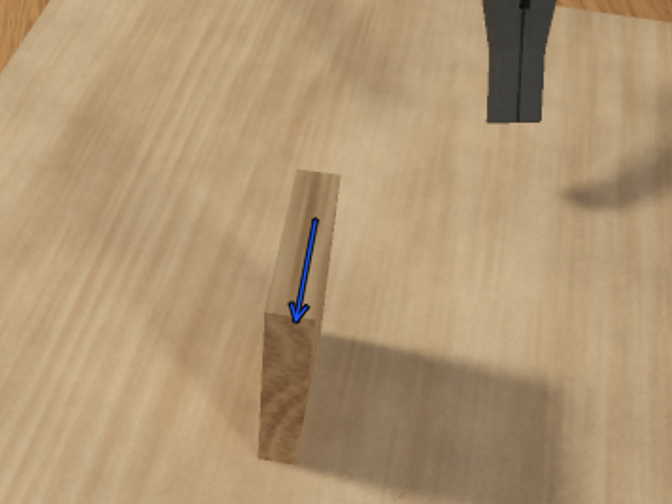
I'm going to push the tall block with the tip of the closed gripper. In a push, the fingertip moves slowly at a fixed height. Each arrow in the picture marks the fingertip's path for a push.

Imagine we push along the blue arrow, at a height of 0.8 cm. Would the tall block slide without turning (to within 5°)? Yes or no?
Yes
